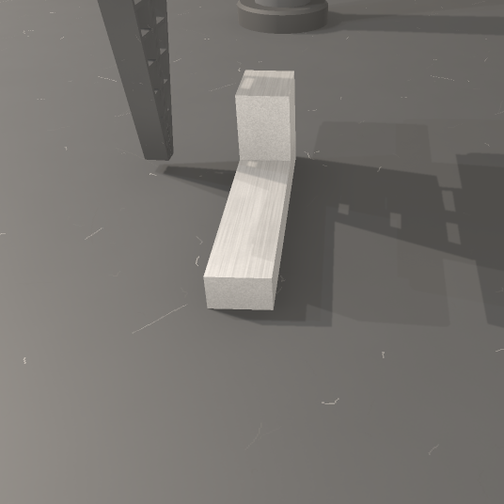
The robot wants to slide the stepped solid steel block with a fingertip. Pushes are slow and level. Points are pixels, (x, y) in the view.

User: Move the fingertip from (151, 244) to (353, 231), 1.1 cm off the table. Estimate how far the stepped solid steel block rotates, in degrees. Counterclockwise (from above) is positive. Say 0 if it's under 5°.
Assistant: 45
